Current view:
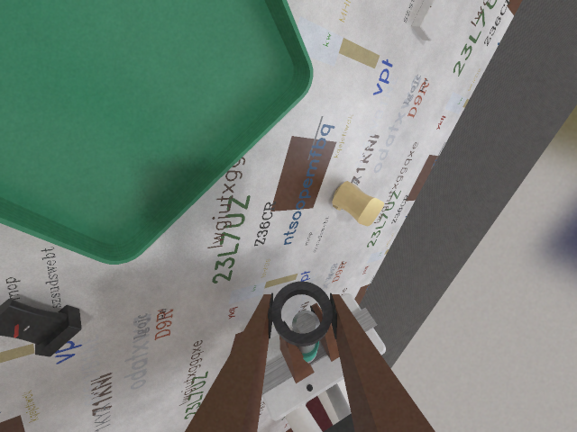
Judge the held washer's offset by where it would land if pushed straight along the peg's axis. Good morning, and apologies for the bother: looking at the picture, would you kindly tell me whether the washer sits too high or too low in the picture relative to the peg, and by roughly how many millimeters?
Too high, by 1.0 mm
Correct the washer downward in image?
Yes
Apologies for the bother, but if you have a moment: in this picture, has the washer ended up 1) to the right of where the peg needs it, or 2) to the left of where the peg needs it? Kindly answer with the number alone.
2
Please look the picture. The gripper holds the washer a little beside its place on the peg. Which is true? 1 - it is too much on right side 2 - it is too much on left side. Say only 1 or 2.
2
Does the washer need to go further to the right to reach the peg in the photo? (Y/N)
Y
